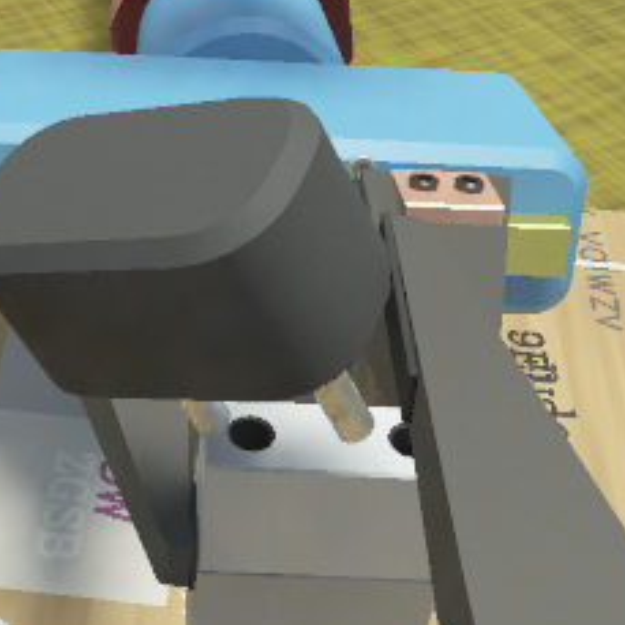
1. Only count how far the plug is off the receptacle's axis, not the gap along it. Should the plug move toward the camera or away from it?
away
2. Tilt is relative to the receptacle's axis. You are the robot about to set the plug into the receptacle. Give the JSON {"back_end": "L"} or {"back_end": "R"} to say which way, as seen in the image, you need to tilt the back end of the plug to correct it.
{"back_end": "R"}
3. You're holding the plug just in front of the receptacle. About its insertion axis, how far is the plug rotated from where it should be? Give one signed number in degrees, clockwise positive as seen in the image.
+25.6°
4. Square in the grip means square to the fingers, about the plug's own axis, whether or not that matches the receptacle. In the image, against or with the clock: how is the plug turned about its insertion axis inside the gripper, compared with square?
with the clock
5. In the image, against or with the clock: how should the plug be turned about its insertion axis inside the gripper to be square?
against the clock
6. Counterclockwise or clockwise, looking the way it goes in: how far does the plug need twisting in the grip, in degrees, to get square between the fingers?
counterclockwise, 25.6 degrees
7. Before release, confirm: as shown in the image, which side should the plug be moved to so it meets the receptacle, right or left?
Right
